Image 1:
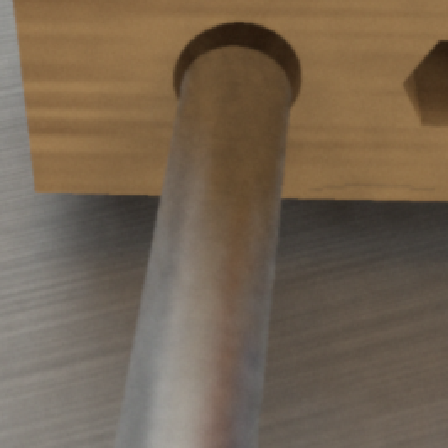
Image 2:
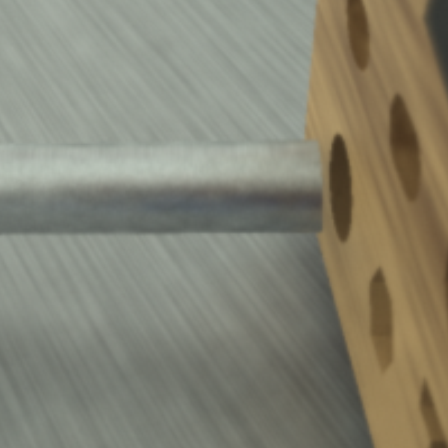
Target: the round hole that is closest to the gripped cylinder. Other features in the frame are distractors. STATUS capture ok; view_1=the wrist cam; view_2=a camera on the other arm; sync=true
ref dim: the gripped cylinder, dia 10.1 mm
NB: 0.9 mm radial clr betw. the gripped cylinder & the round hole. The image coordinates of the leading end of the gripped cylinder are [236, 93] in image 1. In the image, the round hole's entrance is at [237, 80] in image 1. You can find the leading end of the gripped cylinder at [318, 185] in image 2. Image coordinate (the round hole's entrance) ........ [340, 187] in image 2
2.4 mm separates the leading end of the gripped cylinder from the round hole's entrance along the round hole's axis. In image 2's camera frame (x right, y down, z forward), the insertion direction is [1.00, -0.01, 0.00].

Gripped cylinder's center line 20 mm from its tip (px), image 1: [213, 250]
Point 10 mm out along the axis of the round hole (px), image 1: [237, 146]
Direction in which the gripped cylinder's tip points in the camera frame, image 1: [0.12, -0.81, 0.57]
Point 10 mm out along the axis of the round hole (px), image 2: [249, 188]
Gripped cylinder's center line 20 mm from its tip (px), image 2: [136, 187]
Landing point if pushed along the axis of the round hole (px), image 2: [340, 185]
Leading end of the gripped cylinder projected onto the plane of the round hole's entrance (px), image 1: [236, 78]
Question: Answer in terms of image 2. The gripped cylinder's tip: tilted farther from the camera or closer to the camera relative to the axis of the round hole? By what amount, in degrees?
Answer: 6° closer
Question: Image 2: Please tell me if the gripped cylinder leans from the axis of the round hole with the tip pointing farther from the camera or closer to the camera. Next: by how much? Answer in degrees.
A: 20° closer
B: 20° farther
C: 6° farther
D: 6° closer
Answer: D
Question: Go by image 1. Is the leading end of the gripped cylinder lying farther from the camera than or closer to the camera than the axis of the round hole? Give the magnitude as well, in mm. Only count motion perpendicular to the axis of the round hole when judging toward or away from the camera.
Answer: 0 mm
